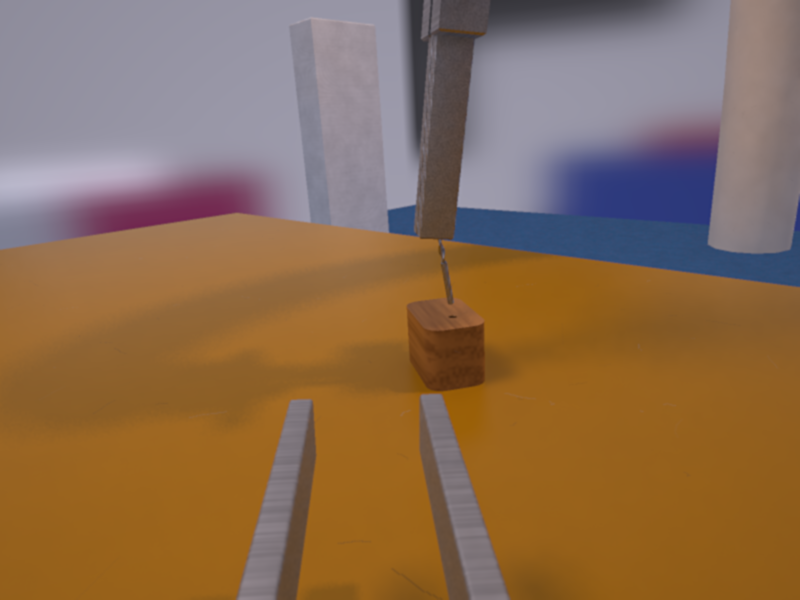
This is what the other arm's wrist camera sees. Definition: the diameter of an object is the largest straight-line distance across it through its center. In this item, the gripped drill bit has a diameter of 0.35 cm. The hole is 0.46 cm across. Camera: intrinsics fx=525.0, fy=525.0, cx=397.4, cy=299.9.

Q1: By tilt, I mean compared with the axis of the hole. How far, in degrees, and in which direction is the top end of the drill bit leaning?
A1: 8° to the left
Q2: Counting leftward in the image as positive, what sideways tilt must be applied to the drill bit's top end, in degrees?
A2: -8°
